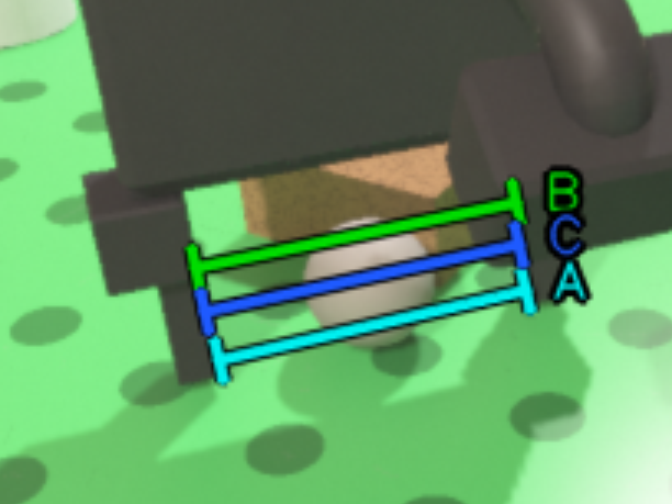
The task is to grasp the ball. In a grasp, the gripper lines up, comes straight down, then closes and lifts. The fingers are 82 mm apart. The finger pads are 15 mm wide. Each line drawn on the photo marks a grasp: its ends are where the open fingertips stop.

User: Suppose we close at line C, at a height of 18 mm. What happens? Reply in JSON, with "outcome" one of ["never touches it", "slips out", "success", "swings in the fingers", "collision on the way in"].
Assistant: {"outcome": "success"}
